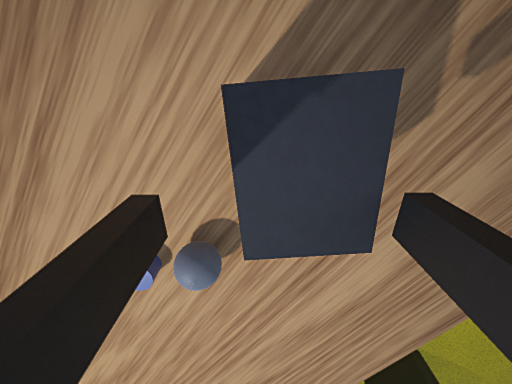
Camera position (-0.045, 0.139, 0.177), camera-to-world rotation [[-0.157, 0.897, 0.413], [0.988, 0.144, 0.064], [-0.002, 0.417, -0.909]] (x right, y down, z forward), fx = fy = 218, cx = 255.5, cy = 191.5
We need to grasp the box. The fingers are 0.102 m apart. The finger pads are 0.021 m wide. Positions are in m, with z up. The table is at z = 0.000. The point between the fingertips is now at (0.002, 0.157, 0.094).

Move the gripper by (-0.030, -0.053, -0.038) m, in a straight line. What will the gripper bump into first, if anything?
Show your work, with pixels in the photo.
Path of the gripper's tip: (279, 213) to (187, 115)
Height above the table: 0.094 m to 0.055 m
After 0.012 m, a finger hits the box at (373, 211).
Answer: The box
